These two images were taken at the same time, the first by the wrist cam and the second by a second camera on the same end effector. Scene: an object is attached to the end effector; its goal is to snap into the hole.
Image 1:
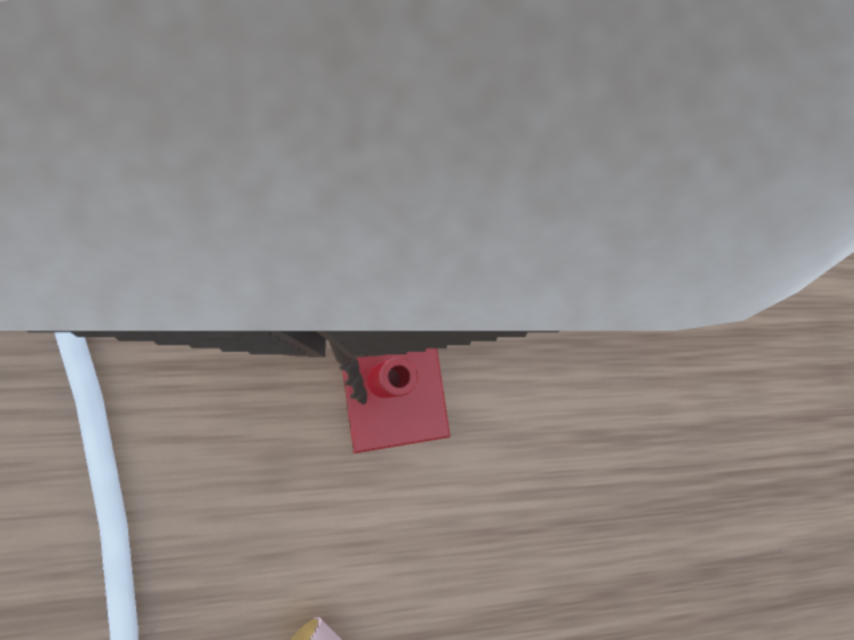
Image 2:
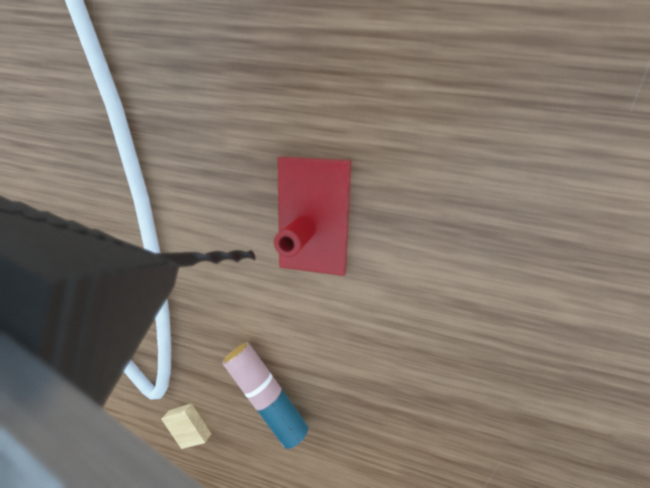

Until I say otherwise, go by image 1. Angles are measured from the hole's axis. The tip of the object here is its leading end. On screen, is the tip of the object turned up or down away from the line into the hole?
down
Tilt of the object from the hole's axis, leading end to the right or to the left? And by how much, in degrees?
13° right
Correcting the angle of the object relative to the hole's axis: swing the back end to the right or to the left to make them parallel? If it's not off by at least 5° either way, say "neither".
right
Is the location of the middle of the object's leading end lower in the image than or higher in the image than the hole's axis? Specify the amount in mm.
5 mm lower
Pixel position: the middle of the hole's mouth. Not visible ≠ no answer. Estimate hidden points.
(399, 376)
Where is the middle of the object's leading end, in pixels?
(359, 398)
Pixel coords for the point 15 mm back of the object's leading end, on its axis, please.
(353, 378)
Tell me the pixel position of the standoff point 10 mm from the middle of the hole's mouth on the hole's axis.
(408, 373)
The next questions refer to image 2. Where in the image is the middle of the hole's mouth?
(286, 244)
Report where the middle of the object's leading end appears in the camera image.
(252, 255)
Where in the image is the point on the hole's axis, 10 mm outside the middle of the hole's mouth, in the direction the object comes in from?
(275, 254)
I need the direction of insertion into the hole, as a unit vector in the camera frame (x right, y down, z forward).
[0.26, -0.30, 0.92]
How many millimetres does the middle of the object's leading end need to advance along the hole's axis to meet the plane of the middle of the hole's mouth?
4 mm
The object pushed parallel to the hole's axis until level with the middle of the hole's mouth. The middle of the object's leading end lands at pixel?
(257, 251)
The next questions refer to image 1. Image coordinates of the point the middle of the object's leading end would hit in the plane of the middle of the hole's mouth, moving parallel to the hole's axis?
(357, 398)
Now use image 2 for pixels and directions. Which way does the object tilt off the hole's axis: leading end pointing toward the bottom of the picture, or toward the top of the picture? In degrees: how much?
17° down
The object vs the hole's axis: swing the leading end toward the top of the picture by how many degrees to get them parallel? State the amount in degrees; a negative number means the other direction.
+17
